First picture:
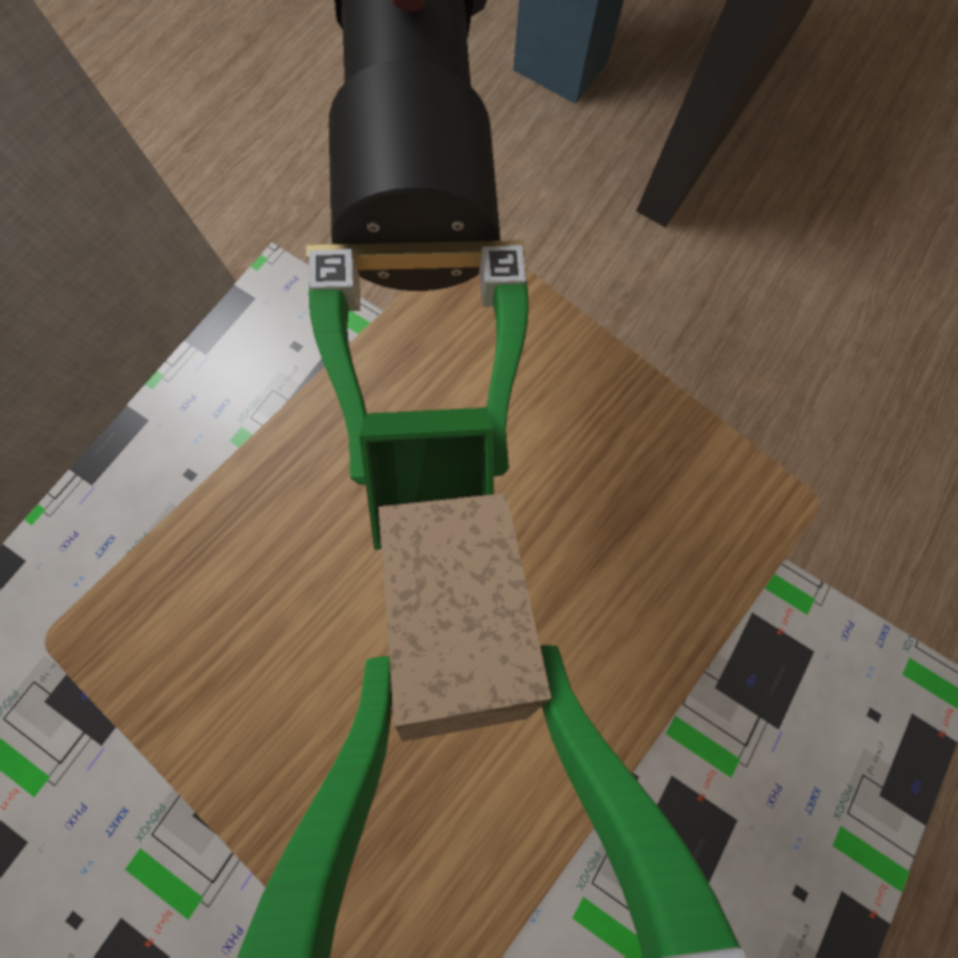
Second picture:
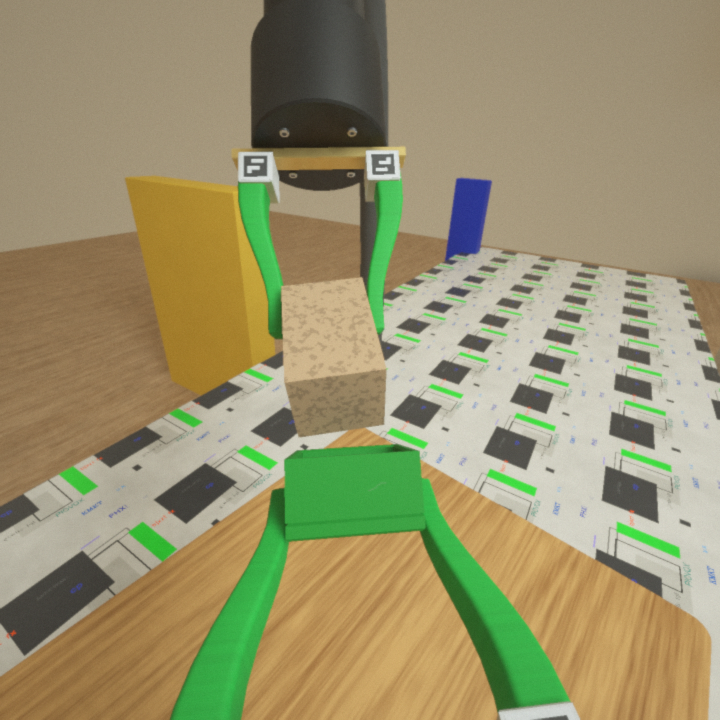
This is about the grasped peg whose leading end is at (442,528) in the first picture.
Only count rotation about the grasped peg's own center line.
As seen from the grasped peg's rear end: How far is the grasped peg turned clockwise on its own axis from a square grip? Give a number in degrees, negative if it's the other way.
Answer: 2

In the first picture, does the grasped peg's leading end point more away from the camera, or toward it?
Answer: Away
